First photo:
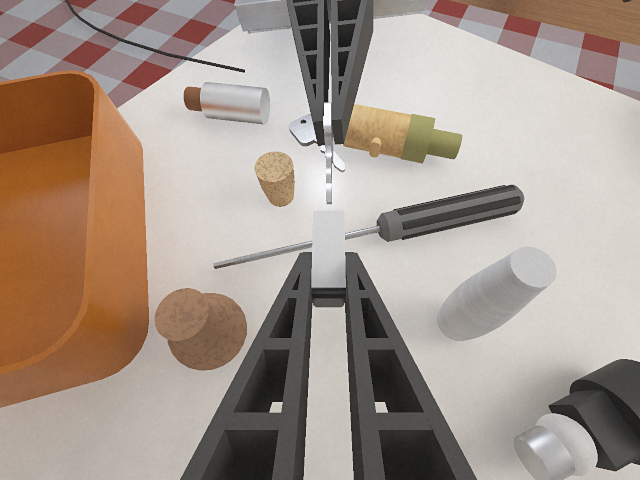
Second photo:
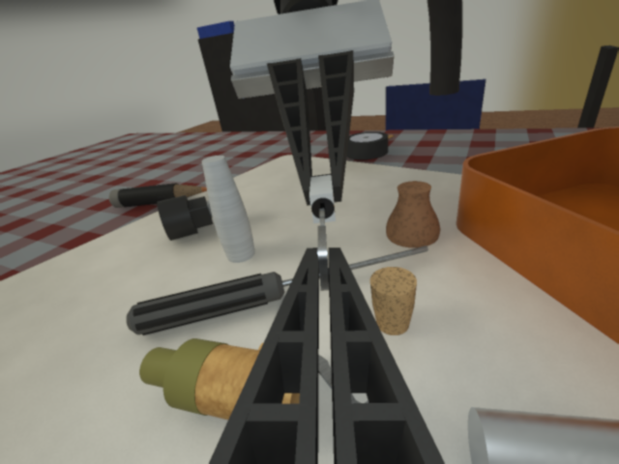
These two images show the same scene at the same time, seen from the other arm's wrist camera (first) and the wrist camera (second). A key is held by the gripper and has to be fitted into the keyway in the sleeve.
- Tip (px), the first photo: (329, 203)
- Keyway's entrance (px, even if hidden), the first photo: (328, 220)
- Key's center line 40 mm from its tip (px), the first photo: (328, 132)
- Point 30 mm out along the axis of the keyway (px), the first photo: (328, 159)
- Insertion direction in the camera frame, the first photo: [0.00, 0.92, -0.40]
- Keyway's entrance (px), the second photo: (322, 208)
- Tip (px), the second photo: (322, 210)
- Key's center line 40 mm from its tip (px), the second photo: (323, 258)
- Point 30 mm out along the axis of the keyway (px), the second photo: (323, 235)
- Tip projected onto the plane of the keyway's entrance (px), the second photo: (322, 205)
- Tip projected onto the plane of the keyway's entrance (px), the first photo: (329, 217)
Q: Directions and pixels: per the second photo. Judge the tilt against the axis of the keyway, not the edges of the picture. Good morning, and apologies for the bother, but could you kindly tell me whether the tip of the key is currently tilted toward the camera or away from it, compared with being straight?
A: Toward
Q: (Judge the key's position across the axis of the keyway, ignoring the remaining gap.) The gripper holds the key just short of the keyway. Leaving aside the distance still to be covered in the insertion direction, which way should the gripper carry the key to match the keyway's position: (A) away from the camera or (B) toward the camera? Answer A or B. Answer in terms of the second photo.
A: A
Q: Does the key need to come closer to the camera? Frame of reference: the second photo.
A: No.
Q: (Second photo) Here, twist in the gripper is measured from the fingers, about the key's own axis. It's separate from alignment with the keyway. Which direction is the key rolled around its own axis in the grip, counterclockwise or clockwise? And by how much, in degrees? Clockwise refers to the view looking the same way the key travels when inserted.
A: Counterclockwise, 2.6°
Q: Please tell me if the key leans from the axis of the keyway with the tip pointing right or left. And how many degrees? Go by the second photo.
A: Left, 0.5°
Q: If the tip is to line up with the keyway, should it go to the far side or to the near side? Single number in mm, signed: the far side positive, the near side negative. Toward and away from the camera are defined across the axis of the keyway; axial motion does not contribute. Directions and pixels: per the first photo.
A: 2.0
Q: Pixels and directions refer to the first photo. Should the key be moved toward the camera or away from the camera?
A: away from the camera
